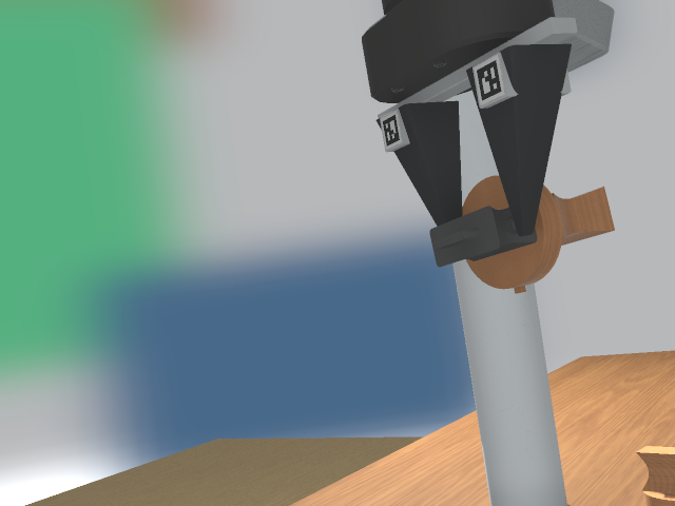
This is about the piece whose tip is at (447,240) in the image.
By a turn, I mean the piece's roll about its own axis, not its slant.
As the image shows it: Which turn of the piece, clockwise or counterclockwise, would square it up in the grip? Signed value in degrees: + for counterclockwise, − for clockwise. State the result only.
-4.6
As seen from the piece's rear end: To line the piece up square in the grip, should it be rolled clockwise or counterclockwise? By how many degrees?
4.6° counterclockwise
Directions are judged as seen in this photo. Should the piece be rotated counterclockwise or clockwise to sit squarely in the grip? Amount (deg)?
4.6° clockwise
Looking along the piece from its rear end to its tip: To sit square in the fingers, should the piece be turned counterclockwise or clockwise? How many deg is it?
4.6° counterclockwise
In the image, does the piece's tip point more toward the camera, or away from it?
Toward
